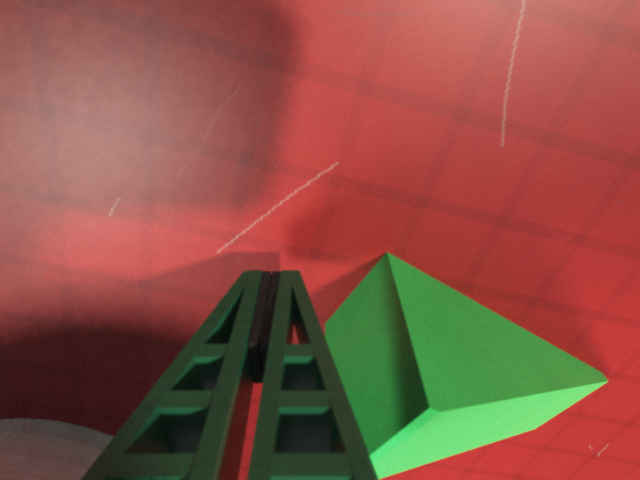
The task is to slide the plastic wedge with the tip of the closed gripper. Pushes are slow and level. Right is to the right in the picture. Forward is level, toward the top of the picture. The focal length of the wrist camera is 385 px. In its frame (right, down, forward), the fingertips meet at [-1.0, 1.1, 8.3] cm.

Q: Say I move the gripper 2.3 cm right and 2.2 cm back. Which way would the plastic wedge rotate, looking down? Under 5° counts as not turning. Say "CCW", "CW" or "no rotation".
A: CCW
